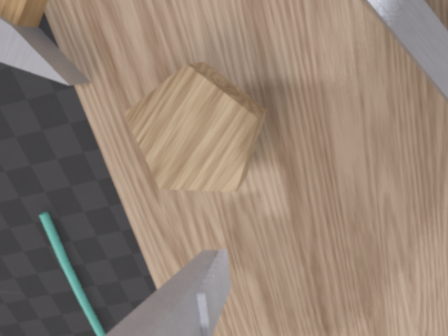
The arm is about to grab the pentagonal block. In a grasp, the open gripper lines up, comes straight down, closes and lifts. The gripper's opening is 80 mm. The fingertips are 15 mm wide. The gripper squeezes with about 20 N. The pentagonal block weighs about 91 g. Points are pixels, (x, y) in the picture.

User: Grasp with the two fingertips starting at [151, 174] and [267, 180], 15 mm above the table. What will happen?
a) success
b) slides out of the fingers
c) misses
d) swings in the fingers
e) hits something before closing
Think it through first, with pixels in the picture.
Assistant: Way in: clear.
The fingers overlap it by 22 mm from their tips.
Width at the pads: 54 mm
Once gripped, the pads press on it about 20° from head-on.
Weight: about 91 g
Center of mass: [202, 131], 32 mm horizontally from the middle of where it's gripped
The pads can hold that.
Answer: a
